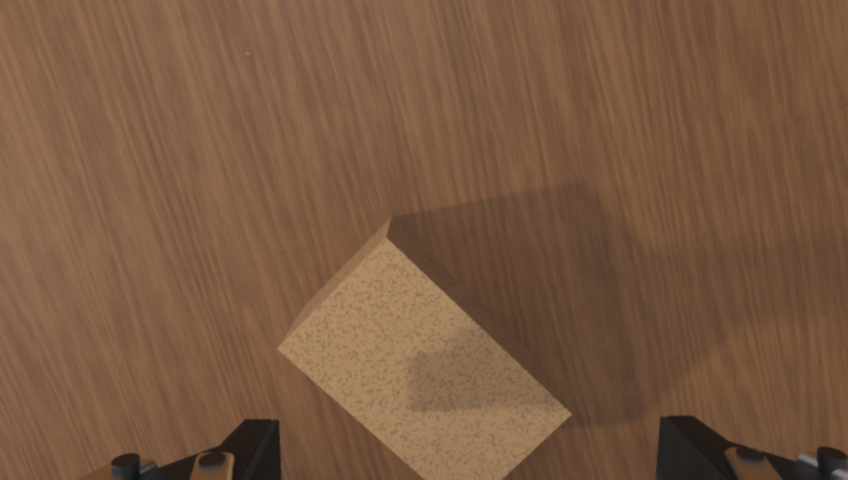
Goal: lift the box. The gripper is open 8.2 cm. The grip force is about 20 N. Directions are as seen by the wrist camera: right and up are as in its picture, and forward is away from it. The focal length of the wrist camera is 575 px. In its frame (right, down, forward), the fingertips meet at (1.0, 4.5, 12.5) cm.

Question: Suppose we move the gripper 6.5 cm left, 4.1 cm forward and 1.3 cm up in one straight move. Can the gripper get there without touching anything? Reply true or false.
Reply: false

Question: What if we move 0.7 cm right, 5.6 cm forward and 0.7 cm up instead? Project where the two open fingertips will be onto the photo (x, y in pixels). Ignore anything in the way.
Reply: (348, 362) and (607, 360)

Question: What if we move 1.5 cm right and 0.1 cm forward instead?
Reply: (352, 448) and (723, 444)
